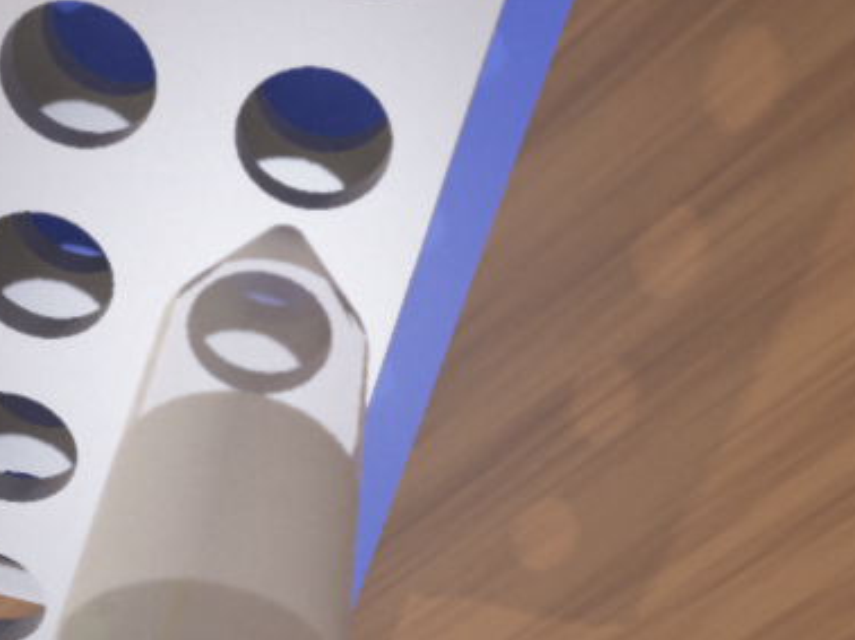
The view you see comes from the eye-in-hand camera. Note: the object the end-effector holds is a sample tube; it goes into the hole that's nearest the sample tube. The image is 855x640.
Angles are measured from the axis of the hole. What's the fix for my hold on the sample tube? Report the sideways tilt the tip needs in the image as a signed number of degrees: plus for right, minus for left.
1.5°
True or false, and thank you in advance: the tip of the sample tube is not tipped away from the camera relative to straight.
True
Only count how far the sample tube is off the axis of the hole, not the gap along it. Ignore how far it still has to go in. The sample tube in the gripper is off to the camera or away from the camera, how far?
To the camera, 2 mm.
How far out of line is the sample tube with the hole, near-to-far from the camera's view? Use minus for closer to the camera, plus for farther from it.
-2 mm
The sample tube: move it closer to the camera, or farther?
Farther
